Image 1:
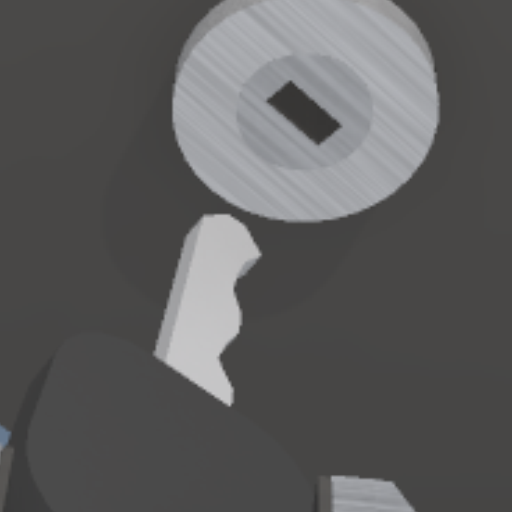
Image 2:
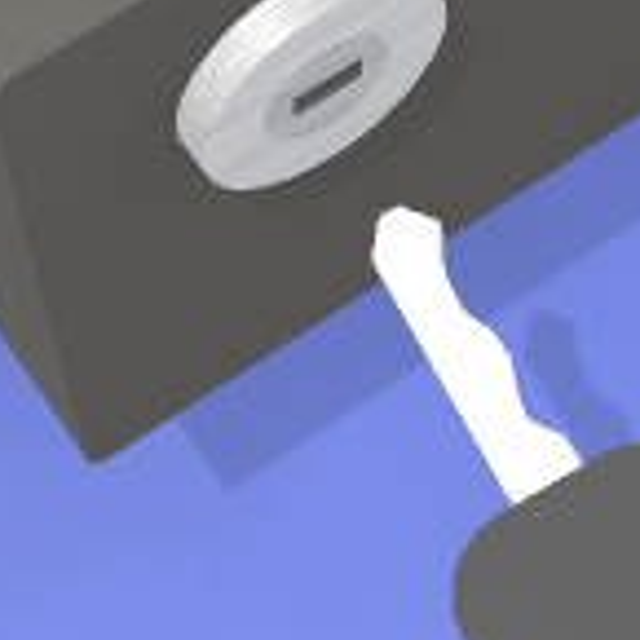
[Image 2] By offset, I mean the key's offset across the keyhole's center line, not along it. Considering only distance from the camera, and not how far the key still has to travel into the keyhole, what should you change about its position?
Move it closer to the camera
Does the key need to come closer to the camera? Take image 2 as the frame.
Yes.
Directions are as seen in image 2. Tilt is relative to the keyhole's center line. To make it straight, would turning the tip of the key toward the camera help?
Yes
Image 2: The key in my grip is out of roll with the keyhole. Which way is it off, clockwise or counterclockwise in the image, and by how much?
Counterclockwise, by 9.4°.
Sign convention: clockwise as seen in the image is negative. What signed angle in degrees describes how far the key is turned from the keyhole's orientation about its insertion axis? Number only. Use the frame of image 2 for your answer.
9.4
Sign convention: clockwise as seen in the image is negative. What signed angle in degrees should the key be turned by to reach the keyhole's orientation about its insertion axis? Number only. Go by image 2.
-9.4
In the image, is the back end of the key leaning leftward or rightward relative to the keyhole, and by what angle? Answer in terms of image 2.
Leftward, 7.0°
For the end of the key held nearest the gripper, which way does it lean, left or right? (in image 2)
left
